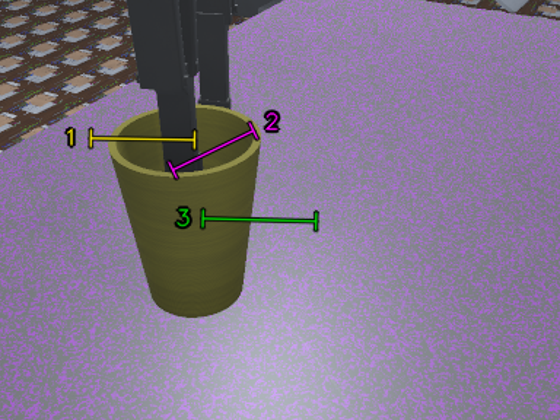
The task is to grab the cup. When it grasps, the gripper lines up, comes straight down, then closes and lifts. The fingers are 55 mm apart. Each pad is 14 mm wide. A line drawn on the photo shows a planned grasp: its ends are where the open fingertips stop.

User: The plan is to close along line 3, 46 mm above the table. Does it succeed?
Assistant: Yes
